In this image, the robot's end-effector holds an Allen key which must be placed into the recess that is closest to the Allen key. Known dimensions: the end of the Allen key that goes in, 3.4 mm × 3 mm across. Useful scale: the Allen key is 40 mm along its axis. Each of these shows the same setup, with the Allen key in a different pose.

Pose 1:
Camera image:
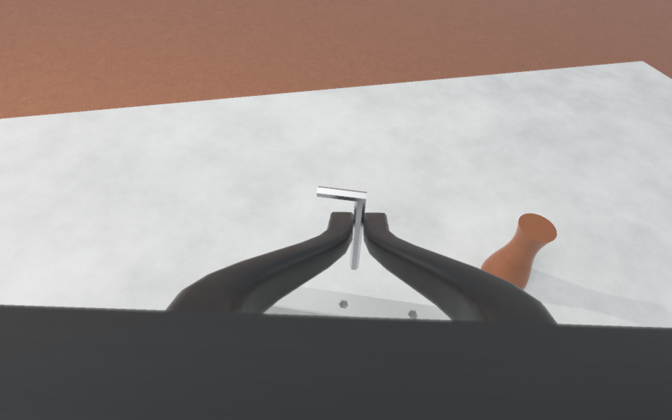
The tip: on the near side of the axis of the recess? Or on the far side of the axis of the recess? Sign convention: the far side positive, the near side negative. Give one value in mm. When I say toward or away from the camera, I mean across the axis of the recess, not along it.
-0.6
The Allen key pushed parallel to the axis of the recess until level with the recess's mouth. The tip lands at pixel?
(352, 305)
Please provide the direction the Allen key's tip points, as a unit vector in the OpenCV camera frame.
[-0.02, 0.67, 0.74]
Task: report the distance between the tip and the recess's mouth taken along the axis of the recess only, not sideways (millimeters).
27.0 mm

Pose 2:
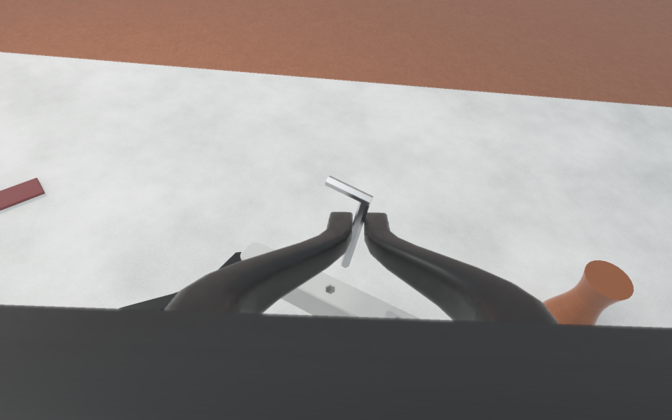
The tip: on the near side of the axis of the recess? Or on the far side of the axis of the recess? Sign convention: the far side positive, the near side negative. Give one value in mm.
+1.6
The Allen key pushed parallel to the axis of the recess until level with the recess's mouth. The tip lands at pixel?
(345, 285)
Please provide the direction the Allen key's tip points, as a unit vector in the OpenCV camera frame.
[-0.15, 0.63, 0.76]
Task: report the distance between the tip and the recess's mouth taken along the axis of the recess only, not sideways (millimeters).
13.4 mm

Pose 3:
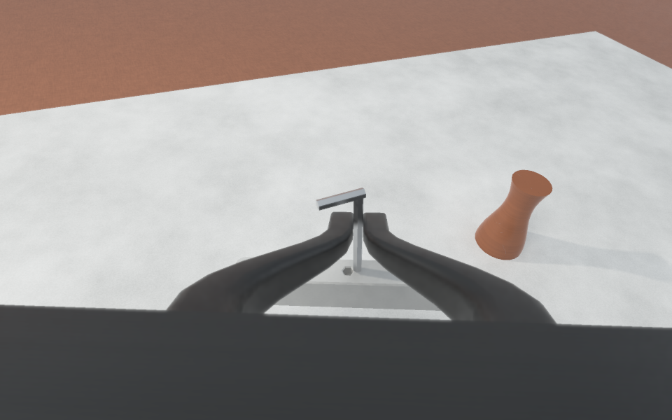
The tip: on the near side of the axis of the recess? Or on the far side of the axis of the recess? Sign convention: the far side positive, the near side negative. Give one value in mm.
+0.2
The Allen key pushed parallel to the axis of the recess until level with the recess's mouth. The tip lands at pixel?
(357, 270)
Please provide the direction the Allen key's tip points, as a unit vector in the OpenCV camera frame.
[0.02, 0.71, 0.70]
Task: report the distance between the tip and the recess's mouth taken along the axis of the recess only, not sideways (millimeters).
0.8 mm

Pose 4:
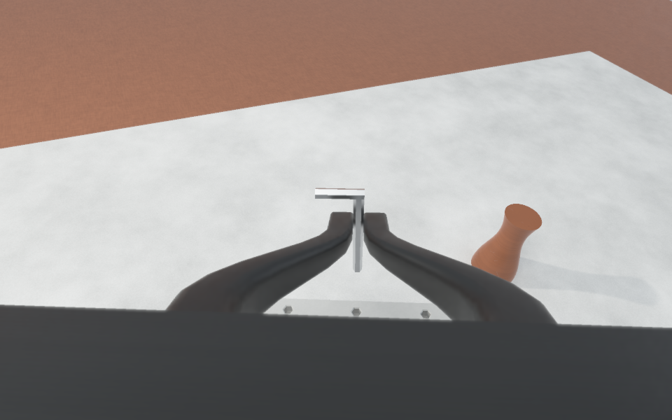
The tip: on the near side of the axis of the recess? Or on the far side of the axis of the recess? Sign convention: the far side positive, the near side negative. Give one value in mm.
0.0
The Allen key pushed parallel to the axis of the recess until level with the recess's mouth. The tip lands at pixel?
(356, 311)
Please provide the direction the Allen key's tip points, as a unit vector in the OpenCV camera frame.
[0.02, 0.71, 0.70]
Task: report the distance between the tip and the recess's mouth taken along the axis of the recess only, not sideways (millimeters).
29.5 mm

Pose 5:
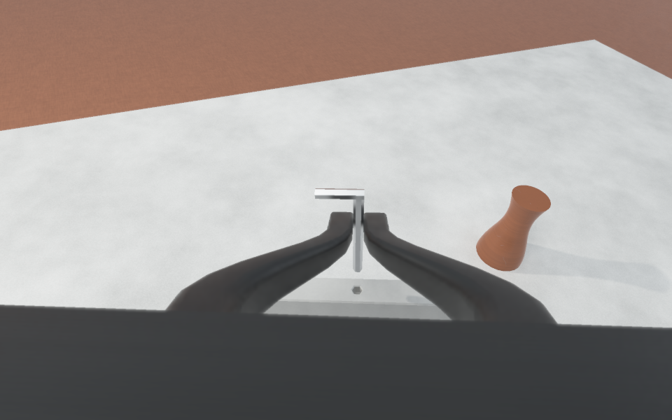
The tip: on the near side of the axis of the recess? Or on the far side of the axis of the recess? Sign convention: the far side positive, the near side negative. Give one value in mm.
-0.1
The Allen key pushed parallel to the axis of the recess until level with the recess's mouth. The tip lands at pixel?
(357, 290)
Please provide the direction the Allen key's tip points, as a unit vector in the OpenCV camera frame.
[0.03, 0.71, 0.71]
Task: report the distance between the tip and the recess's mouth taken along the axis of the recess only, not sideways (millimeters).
13.5 mm

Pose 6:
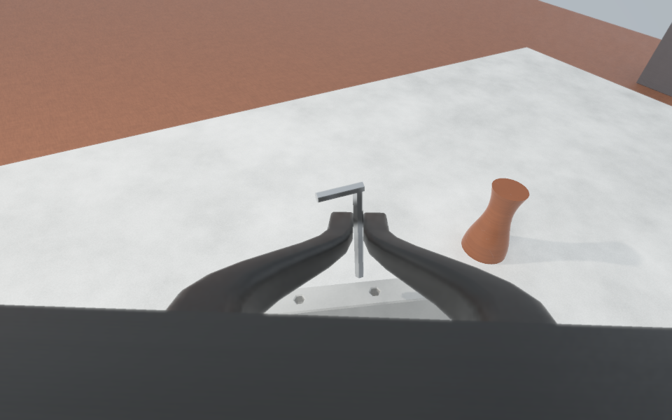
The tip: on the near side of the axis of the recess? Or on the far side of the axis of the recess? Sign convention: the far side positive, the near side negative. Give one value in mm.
-1.9
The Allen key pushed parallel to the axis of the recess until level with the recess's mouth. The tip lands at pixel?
(359, 294)
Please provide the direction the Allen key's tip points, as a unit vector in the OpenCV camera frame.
[0.05, 0.81, 0.59]
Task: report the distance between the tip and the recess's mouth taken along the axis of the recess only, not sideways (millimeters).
11.5 mm

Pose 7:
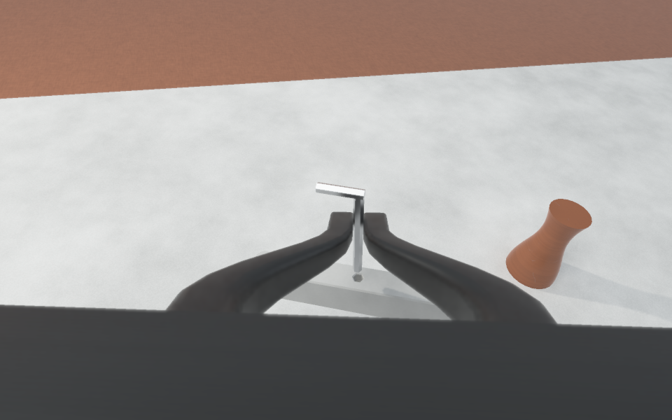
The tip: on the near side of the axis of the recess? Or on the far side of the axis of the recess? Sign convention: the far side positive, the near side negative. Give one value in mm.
-1.9
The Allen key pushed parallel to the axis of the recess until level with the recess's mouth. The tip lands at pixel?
(357, 281)
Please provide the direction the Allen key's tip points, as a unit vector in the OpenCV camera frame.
[0.02, 0.71, 0.70]
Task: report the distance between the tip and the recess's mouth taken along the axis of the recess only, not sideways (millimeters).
7.7 mm

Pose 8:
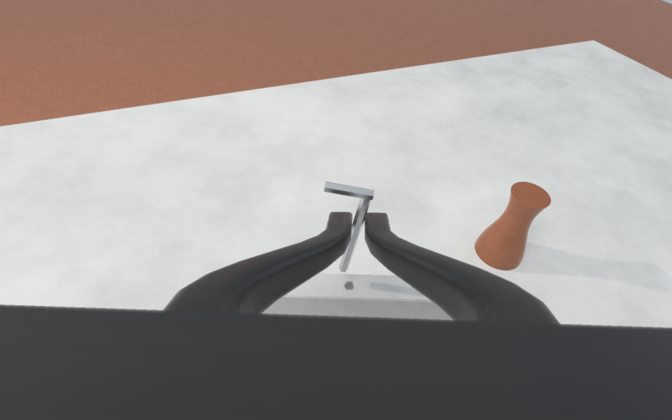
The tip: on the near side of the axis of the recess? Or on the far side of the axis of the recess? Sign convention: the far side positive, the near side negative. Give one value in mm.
+2.0
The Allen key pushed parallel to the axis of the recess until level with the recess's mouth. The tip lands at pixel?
(343, 280)
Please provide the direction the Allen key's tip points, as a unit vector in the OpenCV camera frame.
[-0.19, 0.71, 0.68]
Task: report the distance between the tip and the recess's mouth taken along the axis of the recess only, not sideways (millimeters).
7.4 mm
